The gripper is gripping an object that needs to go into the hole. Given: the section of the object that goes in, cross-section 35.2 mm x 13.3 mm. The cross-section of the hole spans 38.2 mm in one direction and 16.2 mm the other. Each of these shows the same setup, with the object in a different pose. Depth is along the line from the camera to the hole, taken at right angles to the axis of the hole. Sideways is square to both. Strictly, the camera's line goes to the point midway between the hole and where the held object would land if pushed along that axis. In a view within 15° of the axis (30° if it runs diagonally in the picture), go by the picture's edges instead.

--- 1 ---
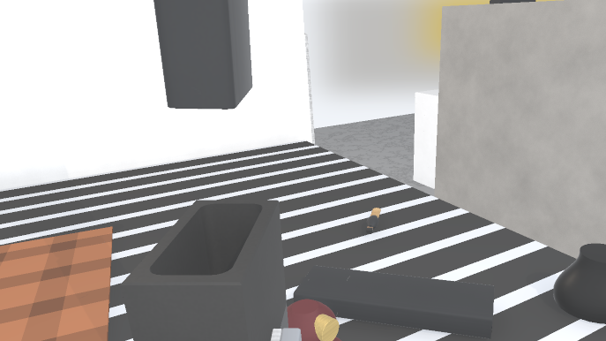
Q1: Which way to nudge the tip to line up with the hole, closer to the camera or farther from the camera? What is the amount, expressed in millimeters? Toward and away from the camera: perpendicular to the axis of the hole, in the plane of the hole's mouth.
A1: 13.7 mm closer

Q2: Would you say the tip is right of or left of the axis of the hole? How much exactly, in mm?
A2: 4.4 mm right

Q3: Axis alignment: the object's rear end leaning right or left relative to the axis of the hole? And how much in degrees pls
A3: 1.9° right
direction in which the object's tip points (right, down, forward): [-0.03, 0.91, 0.42]
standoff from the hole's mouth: 28.2 mm

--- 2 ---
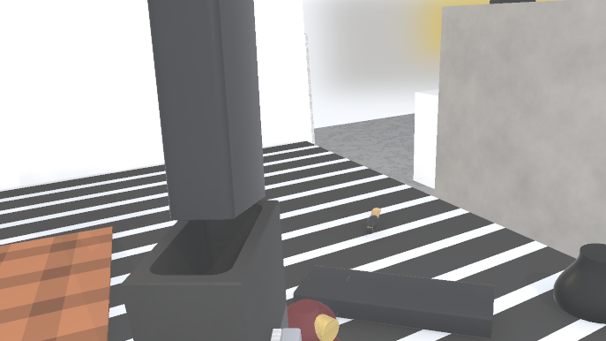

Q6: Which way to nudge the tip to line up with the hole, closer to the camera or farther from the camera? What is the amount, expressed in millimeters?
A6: 6.9 mm closer

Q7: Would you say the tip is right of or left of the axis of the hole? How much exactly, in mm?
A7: 3.2 mm right

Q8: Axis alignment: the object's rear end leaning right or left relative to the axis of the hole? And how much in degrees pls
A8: 2.8° right

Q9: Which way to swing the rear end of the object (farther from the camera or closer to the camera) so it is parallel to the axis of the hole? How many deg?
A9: 11.4° closer
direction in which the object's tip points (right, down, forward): [0.01, 0.97, 0.23]
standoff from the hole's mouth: 3.8 mm

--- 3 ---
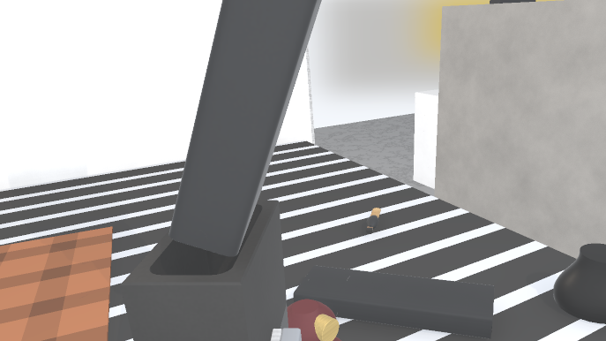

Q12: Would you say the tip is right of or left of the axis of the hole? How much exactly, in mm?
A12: 2.3 mm right

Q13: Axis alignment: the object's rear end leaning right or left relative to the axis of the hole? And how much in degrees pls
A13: 19.4° right

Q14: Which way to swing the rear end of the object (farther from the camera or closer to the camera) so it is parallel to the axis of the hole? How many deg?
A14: 9.7° farther
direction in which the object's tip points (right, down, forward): [-0.37, 0.82, 0.44]
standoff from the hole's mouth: 5.9 mm

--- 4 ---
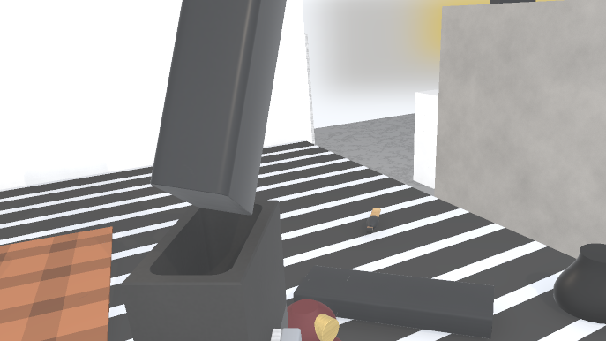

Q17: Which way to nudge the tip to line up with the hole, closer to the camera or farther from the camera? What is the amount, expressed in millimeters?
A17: 7.3 mm farther

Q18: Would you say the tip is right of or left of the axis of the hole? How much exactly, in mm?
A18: 0.0 mm

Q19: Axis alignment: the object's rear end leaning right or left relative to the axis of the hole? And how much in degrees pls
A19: 16.7° right

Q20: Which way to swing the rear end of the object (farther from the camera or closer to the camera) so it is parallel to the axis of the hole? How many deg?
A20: 25.0° closer
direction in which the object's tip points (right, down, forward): [-0.14, 0.99, -0.06]
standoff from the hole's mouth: 10.1 mm

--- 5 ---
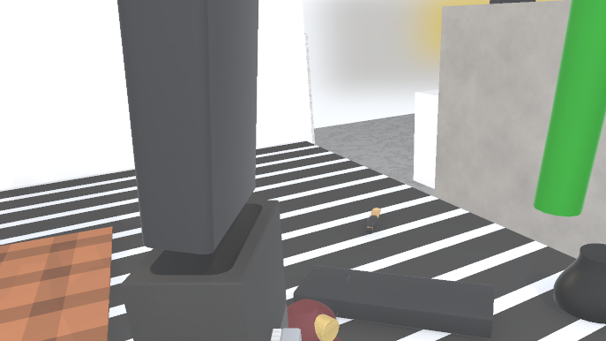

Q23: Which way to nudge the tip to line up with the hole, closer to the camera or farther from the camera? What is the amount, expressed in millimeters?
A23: 2.3 mm farther

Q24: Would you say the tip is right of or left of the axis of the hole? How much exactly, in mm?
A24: 0.8 mm left

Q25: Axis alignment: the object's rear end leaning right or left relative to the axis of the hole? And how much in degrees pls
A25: 5.6° right

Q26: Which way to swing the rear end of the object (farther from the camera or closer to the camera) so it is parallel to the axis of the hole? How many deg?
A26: 5.0° farther
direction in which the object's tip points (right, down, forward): [-0.12, 0.88, 0.46]
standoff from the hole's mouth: 6.2 mm

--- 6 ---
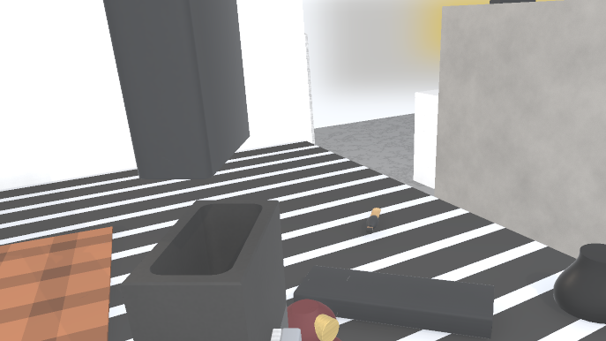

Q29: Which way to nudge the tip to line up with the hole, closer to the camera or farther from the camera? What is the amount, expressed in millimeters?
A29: 0.0 mm

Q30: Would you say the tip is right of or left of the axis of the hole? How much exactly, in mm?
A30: 0.0 mm

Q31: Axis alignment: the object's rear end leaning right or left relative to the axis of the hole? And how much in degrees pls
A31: 0.0°

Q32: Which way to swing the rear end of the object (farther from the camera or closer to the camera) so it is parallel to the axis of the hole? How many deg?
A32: 0.0°
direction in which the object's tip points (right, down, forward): [0.00, 0.91, 0.42]
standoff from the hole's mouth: 18.4 mm

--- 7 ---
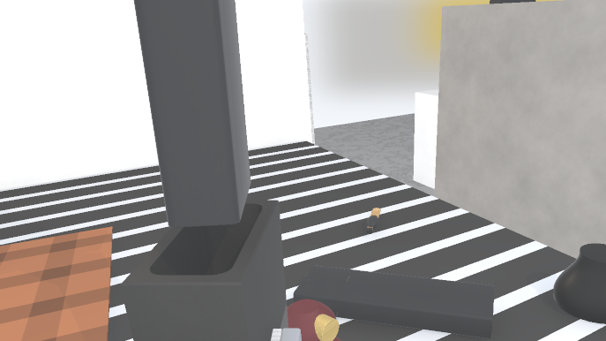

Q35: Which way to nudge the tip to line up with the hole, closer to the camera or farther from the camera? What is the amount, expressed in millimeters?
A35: 0.2 mm closer

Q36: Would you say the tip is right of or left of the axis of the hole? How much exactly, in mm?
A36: 1.3 mm right

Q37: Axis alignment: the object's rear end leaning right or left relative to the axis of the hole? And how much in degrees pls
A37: 1.2° right

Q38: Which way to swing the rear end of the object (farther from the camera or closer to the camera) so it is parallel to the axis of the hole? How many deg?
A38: 4.5° closer
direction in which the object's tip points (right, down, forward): [0.01, 0.94, 0.35]
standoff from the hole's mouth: 7.6 mm

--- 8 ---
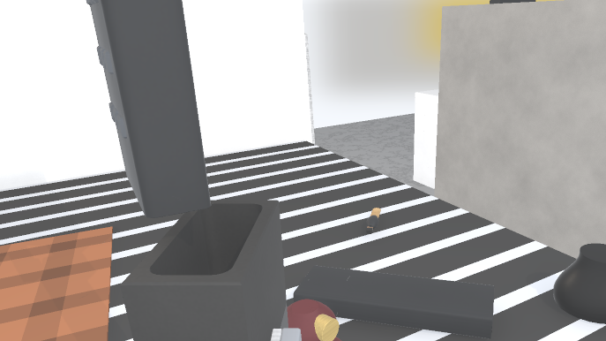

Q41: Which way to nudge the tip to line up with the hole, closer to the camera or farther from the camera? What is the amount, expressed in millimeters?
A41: 12.0 mm closer

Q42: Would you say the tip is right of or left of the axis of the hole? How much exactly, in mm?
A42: 9.0 mm left

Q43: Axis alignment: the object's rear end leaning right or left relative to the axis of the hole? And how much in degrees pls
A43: 0.0°

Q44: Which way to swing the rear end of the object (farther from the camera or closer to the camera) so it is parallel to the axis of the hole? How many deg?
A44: 0.0°
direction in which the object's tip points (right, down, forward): [0.00, 0.91, 0.42]
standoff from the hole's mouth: 7.8 mm
